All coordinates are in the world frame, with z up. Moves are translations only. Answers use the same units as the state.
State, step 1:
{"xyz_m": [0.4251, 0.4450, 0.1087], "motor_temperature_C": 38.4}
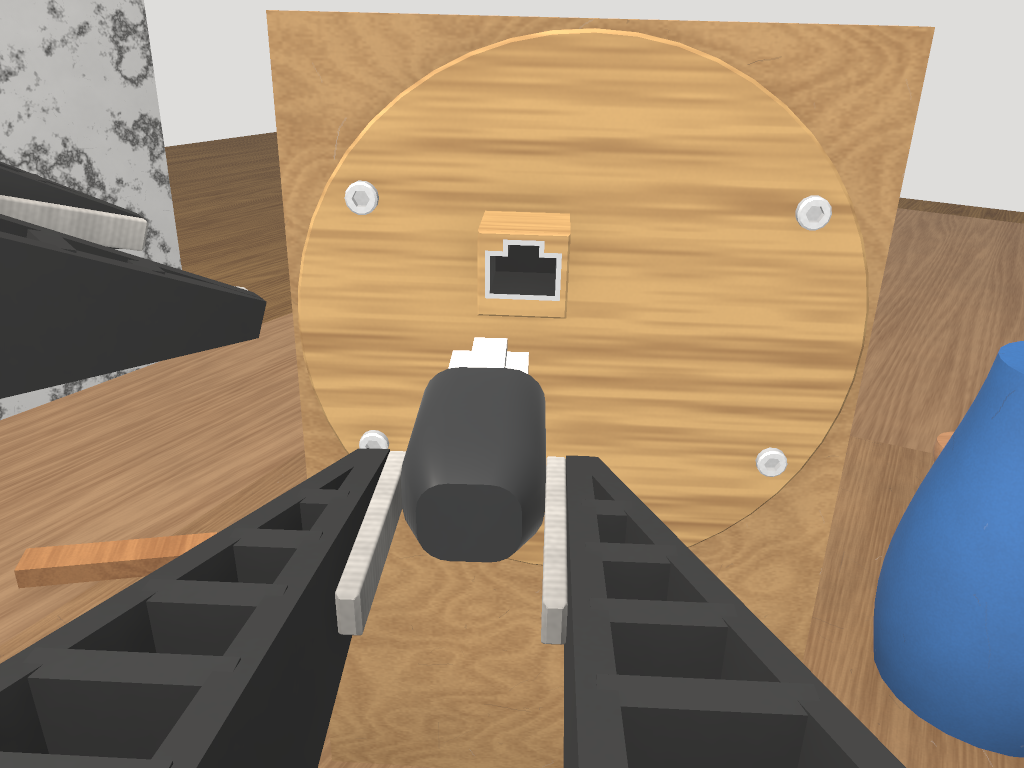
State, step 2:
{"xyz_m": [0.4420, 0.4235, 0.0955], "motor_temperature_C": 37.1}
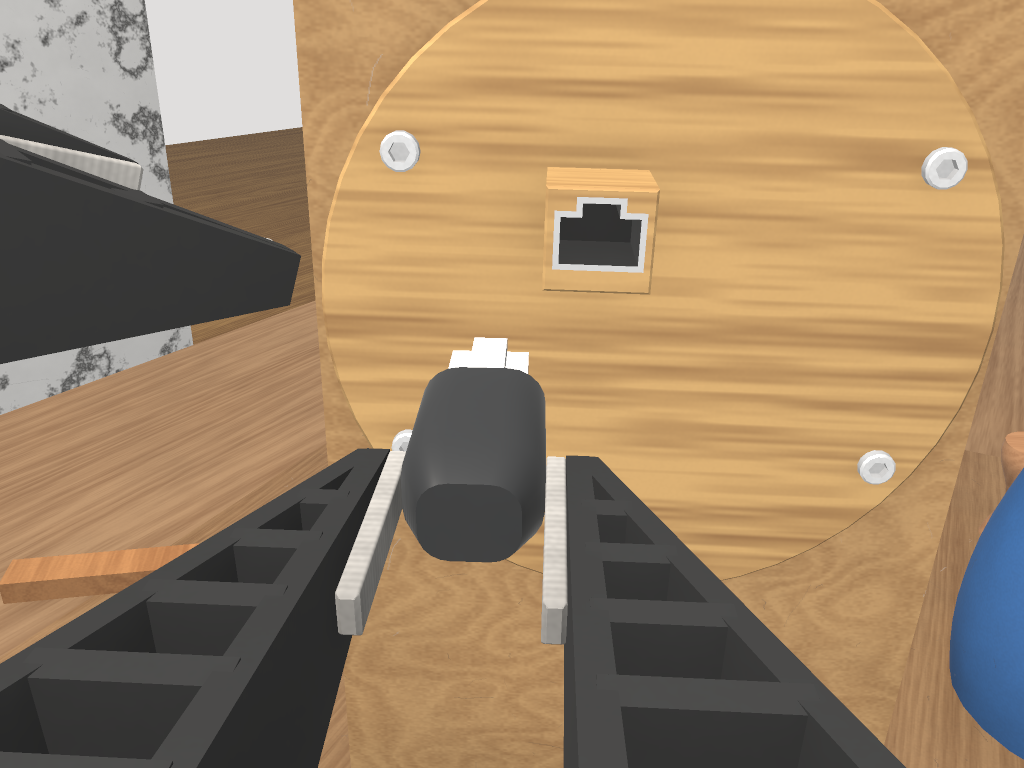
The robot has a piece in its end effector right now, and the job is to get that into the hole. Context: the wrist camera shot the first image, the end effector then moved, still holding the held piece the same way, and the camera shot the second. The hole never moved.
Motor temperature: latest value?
37.1 C
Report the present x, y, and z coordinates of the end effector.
[0.4420, 0.4235, 0.0955]
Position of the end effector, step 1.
[0.4251, 0.4450, 0.1087]
